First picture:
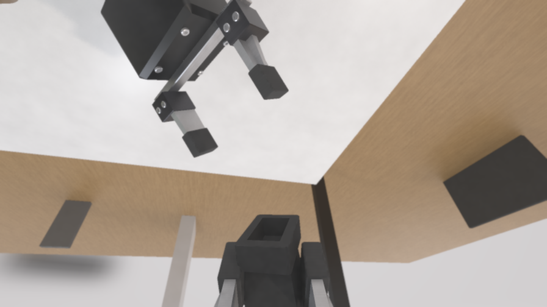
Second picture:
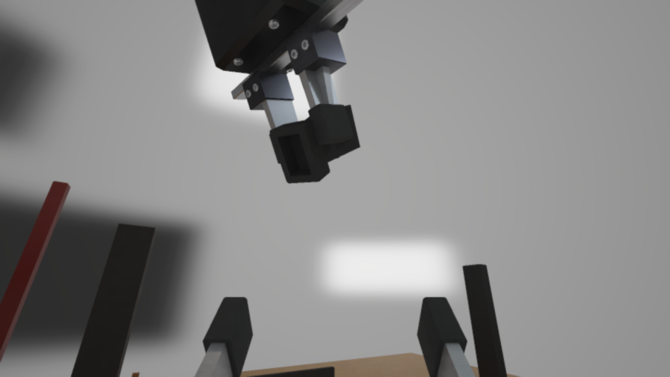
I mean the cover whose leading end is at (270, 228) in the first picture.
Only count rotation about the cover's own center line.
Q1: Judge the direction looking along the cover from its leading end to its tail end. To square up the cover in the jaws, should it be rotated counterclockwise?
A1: Yes
